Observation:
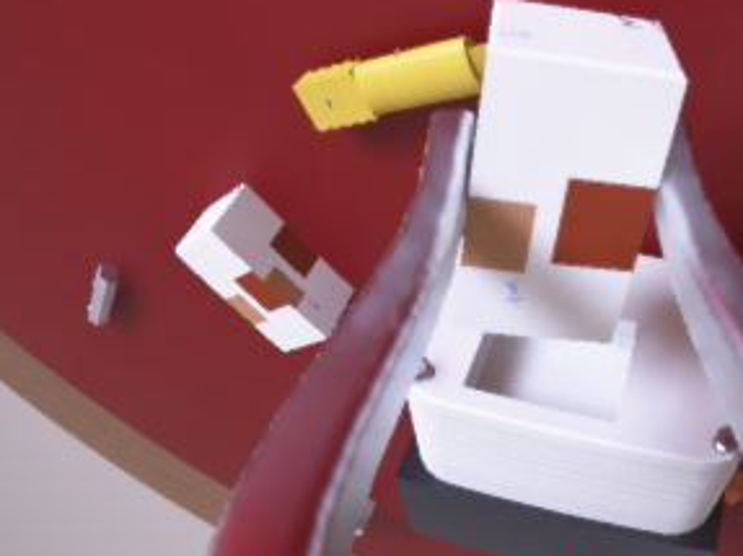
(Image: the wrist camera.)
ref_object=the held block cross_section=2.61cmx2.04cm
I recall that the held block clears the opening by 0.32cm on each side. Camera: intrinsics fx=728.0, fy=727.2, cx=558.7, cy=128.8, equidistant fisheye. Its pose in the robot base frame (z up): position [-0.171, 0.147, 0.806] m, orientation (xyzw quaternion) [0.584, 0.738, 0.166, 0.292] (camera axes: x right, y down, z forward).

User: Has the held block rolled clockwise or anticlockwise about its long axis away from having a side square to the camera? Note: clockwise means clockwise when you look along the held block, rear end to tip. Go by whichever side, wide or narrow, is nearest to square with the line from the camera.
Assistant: anticlockwise
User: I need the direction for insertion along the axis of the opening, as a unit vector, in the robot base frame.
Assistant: [1.00, 0.10, 0.00]
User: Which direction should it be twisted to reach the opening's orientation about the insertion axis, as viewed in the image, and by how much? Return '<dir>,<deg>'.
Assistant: clockwise,14.6
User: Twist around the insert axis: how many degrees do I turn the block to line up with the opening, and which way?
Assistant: 14.6°, clockwise
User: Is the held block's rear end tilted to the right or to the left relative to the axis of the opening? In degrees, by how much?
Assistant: 6.5° right
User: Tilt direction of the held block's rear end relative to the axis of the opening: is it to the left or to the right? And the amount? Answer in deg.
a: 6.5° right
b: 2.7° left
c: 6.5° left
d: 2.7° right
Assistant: a
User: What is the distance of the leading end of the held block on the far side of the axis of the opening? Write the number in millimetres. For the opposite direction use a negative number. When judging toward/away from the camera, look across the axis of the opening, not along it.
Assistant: -10
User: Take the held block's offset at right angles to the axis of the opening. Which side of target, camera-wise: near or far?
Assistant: Near.
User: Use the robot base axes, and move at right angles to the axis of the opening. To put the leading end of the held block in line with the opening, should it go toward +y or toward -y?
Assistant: +y
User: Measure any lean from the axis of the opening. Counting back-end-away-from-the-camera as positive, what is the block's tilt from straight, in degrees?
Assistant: 9.6 degrees
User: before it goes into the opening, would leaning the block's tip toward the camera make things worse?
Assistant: yes
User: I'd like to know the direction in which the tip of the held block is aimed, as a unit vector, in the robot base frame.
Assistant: [0.98, 0.02, 0.19]
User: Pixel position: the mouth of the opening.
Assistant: [553, 354]
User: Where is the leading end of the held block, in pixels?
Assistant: [531, 298]
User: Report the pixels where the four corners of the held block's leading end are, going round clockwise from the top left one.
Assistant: [465, 256], [597, 271], [605, 343], [457, 328]
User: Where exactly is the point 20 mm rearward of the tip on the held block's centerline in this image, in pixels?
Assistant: [550, 206]
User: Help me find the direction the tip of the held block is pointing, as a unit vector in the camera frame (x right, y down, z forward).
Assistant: [-0.17, 0.87, 0.47]
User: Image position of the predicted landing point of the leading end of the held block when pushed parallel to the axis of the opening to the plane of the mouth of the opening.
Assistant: [528, 391]
